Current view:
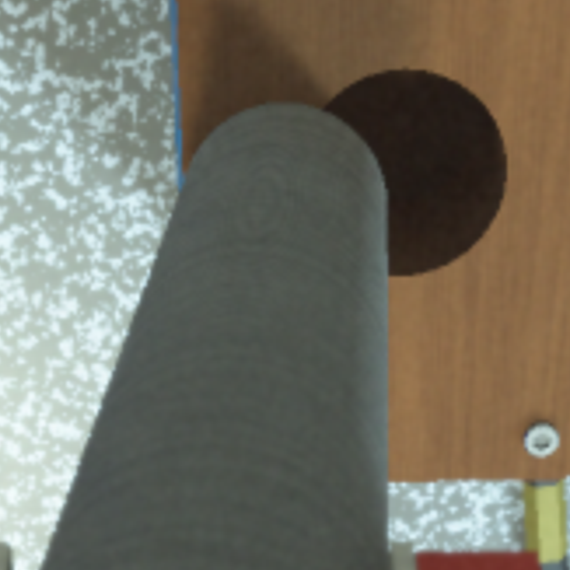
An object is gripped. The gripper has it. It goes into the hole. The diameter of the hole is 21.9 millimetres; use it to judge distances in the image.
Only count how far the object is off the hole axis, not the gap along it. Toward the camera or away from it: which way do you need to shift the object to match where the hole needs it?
Toward
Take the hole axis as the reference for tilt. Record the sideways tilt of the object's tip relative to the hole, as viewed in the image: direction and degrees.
Right, 2°
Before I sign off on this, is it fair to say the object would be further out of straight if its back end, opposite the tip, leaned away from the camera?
No
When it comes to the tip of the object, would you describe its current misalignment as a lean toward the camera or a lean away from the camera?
Away
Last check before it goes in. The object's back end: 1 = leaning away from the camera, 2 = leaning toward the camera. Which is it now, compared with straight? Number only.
2
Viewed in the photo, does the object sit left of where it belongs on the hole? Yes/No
Yes
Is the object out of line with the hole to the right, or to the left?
left
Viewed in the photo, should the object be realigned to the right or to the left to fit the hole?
Right
